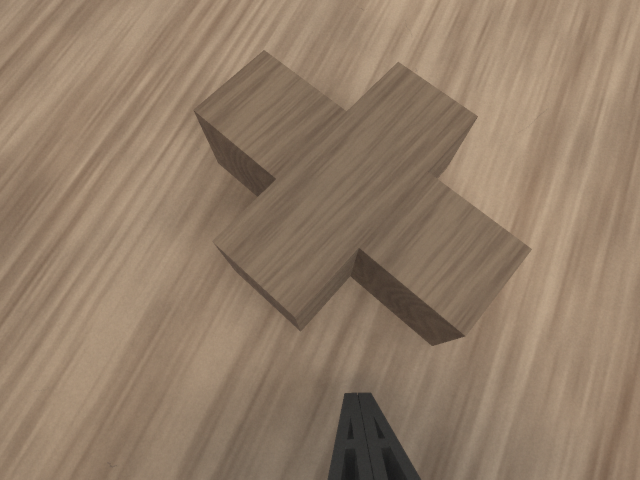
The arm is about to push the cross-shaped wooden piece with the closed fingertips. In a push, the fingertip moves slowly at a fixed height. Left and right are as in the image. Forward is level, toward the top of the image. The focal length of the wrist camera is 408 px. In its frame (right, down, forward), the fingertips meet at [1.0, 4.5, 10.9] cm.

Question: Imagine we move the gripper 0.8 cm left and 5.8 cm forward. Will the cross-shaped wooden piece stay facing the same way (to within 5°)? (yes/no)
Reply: no

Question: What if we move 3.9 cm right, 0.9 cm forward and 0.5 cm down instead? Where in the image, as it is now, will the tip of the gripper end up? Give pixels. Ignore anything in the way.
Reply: [490, 372]

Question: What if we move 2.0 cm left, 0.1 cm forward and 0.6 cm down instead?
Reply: [285, 402]

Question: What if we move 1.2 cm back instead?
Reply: [358, 458]
